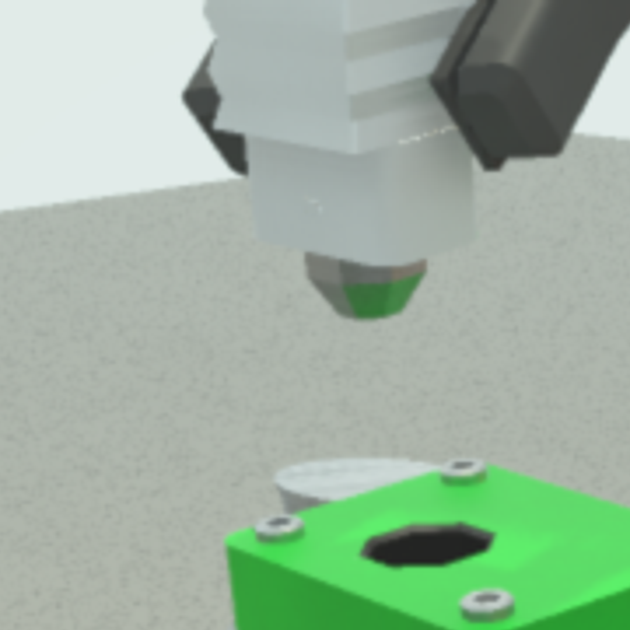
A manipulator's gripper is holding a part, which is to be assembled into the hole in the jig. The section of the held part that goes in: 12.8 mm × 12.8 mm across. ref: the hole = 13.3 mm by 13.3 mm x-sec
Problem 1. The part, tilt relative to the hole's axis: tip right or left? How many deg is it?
1 deg left
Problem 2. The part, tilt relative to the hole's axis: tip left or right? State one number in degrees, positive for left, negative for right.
+1
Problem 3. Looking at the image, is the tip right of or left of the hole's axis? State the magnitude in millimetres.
3.7 mm left
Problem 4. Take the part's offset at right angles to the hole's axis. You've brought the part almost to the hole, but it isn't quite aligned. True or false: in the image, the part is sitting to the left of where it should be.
True
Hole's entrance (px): (427, 544)
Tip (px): (370, 310)
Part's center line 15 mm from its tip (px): (360, 171)
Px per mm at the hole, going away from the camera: 2.9
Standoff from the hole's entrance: 27.4 mm
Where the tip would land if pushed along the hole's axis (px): (394, 553)
